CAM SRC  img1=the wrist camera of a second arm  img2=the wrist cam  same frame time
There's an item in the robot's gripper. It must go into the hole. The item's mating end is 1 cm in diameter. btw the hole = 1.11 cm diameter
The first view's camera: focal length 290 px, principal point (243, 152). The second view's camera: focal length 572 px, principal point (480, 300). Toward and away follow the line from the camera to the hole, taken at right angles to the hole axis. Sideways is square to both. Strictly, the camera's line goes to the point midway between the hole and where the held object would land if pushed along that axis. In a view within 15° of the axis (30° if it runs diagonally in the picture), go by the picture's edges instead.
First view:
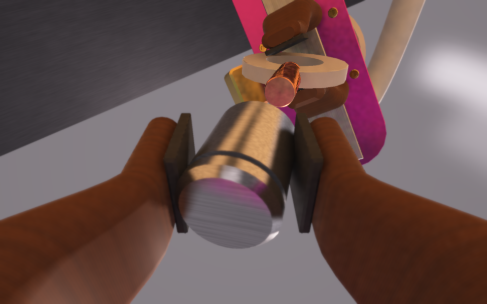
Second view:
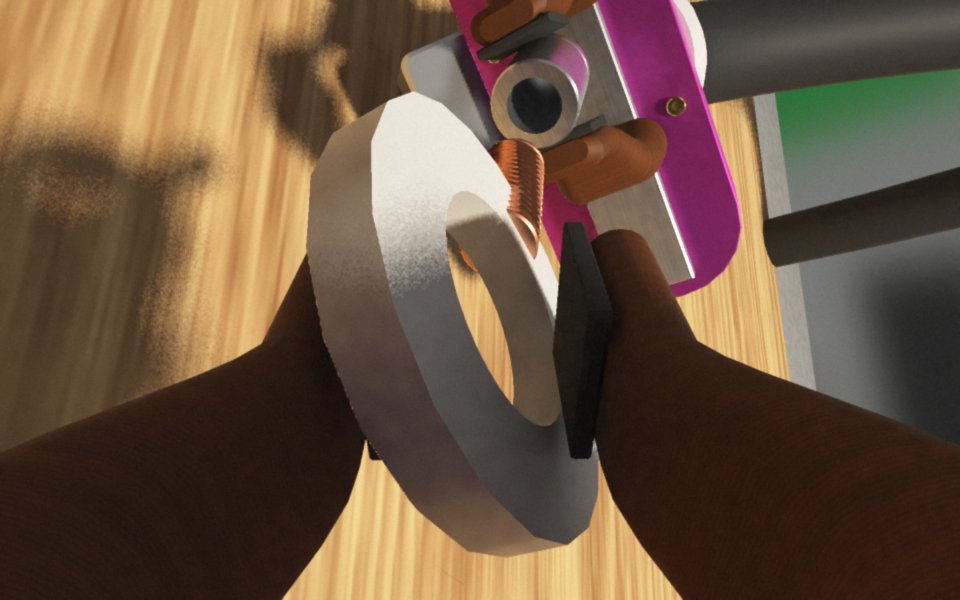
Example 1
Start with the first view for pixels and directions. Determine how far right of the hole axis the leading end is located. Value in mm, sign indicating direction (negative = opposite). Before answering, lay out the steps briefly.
Leading end at (279, 92), hole at (256, 137)
Gap along the axis ≈ 29.7 mm
Pushed straight in, it lands at (259, 143)
Its miss has a component of 4.9 px right
Scale that way ≈ 4.5 px/mm
Offset = 4.9 / 4.5 = 1.1 mm
=> 1.1
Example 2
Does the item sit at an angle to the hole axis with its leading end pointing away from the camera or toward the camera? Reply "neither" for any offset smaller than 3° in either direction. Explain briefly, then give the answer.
Leading end at (279, 92)
50 mm back along its center line: (296, 63)
If it were straight, that would be at (295, 49)
The difference has a component of 13.0 px away from the camera
At about 2.28 px/mm, that's 13.0 / 2.28 = 5.7 mm
Its back end leans asin(5.7 / 50) = 7° that way, so its leading end points toward the camera
=> Toward
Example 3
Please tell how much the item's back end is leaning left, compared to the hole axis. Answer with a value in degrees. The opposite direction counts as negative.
-3
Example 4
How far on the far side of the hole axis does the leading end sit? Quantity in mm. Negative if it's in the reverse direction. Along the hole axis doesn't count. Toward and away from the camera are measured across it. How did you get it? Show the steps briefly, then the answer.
Leading end at (279, 92), hole at (256, 137)
Gap along the axis ≈ 29.7 mm
Pushed straight in, it lands at (259, 143)
Its miss has a component of 4.0 px away from the camera
Scale that way ≈ 3.75 px/mm
Offset = 4.0 / 3.75 = 1.1 mm
=> 1.1
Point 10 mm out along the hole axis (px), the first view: (265, 117)
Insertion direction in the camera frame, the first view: [-0.25, 0.55, -0.80]
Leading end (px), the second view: (513, 167)
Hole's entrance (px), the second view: (534, 106)
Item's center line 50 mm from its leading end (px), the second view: (471, 382)
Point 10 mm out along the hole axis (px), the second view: (525, 123)
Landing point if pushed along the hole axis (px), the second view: (541, 107)
